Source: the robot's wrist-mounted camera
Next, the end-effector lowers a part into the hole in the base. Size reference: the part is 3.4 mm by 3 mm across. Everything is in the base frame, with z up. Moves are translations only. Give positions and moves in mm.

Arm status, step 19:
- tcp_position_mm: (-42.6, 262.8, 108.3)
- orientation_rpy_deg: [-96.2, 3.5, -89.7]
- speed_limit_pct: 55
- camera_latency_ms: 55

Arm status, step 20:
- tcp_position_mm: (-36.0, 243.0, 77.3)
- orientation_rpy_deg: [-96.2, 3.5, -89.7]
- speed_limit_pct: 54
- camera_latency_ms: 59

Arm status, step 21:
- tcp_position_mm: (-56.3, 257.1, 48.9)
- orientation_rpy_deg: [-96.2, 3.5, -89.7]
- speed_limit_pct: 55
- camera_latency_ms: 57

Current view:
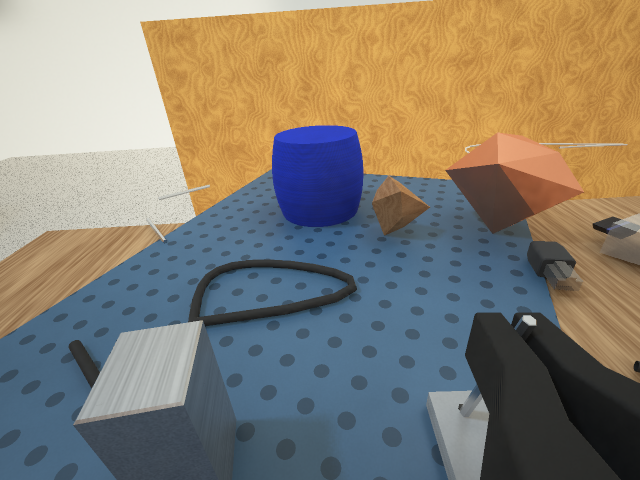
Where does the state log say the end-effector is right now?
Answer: (-56.3, 257.1, 48.9)

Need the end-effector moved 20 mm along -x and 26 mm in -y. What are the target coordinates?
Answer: (-76.3, 231.1, 48.9)

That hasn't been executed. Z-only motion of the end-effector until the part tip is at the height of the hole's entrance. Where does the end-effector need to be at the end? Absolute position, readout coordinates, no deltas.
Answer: (-56.3, 257.1, 48.5)
